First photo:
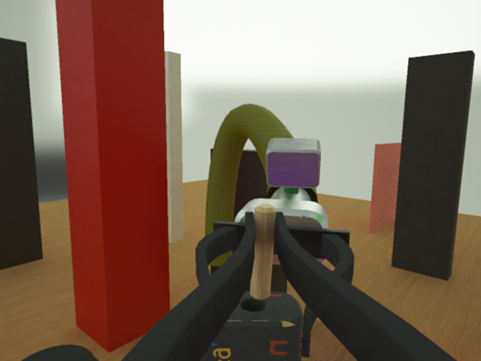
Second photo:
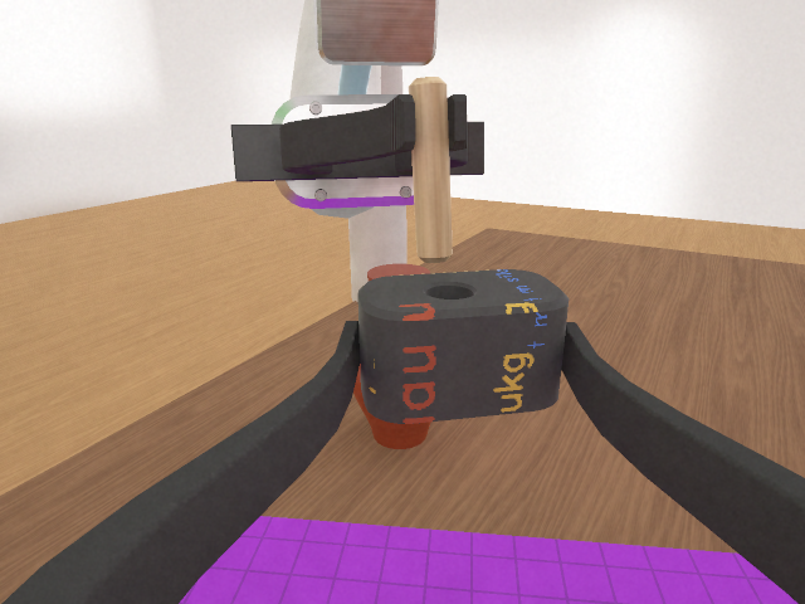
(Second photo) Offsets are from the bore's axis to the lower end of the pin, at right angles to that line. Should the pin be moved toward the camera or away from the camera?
toward the camera

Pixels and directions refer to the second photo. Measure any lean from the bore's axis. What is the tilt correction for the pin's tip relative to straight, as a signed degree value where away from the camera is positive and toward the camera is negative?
+5°

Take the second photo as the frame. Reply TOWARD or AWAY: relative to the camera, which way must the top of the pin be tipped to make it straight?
TOWARD

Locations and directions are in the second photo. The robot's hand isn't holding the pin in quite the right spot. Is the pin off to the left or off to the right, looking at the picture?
It's off to the left.

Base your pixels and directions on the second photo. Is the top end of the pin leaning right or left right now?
Left

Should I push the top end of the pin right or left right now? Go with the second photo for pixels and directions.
Right
